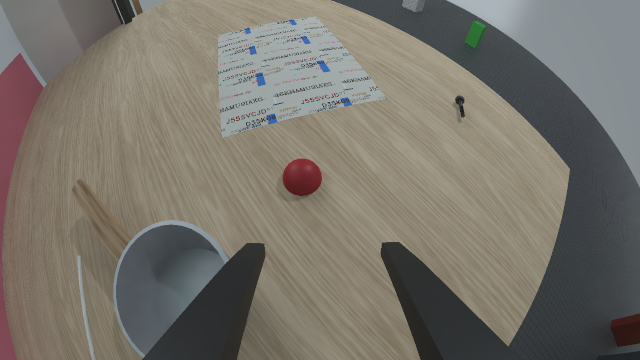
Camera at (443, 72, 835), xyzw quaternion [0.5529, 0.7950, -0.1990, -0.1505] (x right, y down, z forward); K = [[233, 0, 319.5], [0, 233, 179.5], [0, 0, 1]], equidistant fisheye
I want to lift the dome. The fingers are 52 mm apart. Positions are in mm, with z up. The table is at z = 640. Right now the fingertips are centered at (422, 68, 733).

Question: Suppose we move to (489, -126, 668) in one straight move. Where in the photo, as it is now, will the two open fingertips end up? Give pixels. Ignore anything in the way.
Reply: (94, 235) and (124, 242)

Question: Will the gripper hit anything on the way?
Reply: Yes

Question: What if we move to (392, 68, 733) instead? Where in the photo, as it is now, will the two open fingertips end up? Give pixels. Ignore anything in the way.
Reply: (290, 192) and (395, 192)

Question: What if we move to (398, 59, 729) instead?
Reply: (270, 200) and (373, 200)
